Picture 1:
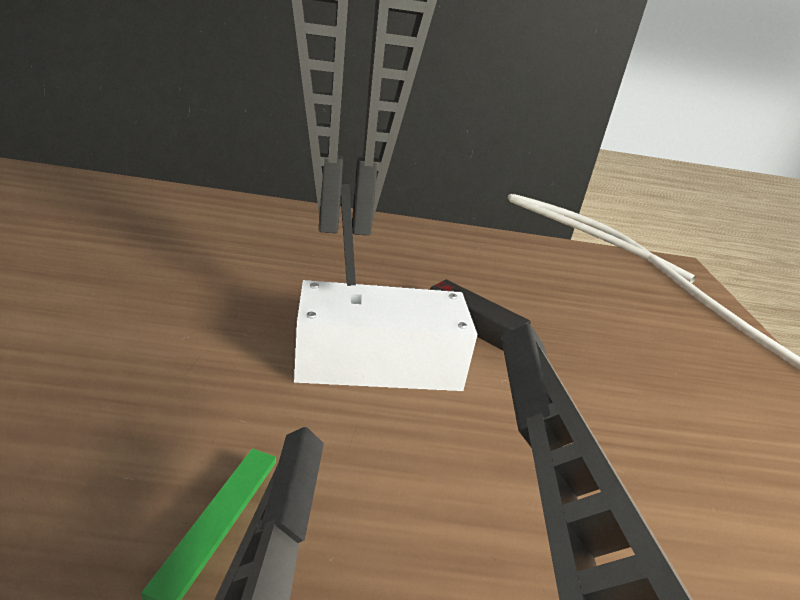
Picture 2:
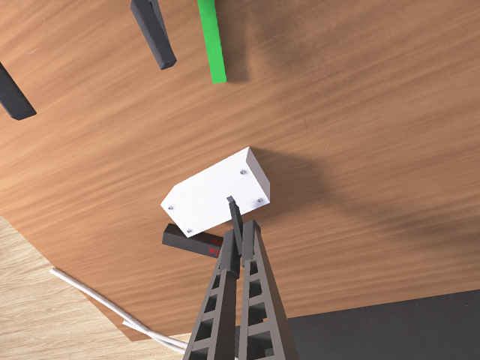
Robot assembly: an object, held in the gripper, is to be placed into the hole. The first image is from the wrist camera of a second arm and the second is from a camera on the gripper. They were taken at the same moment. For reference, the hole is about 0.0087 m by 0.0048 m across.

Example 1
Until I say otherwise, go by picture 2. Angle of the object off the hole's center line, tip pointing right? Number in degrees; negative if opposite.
-18

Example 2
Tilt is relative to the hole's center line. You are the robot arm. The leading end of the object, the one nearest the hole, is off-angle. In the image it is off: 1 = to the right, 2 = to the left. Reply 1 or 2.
2

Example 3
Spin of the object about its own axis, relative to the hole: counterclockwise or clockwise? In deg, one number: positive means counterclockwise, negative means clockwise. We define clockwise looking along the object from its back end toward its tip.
3

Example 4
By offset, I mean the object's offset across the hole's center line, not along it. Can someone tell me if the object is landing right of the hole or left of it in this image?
It's landing right of it.

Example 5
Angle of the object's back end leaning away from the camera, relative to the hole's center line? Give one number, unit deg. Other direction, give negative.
7

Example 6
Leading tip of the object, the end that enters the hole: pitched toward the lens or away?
Toward the lens

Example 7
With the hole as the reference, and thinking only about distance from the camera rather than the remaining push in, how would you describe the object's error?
Closer to the camera than the target

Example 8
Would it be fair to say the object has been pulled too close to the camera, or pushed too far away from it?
pulled
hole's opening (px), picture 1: (356, 298)
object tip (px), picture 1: (351, 283)
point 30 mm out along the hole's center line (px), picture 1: (362, 237)
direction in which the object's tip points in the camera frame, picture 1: [0.04, 0.97, 0.25]
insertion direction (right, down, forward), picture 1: [-0.13, 0.85, 0.50]
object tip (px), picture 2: (233, 205)
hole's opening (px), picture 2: (231, 201)
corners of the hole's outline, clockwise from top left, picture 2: (225, 197), (231, 195), (237, 204), (232, 206)
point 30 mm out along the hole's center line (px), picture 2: (225, 226)
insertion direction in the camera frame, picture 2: [0.11, -0.48, 0.87]
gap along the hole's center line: 8 mm
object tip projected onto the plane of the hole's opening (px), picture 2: (235, 199)
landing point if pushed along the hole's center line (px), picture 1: (349, 298)

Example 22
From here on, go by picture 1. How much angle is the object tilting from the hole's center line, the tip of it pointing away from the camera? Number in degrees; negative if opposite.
-16
